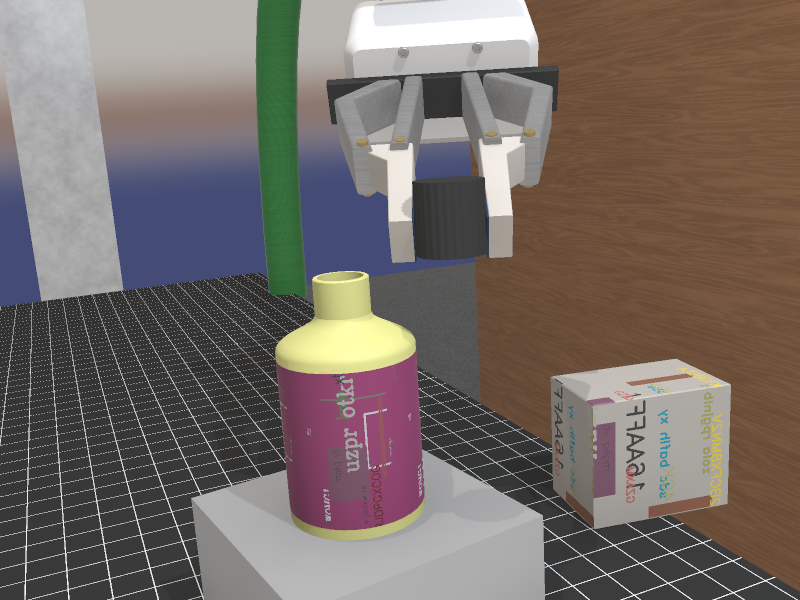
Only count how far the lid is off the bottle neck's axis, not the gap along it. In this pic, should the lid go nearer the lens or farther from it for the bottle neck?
Farther

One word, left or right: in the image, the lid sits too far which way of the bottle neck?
right

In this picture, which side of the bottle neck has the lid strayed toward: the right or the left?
It has strayed toward the right.

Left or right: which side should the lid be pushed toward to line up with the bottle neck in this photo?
left
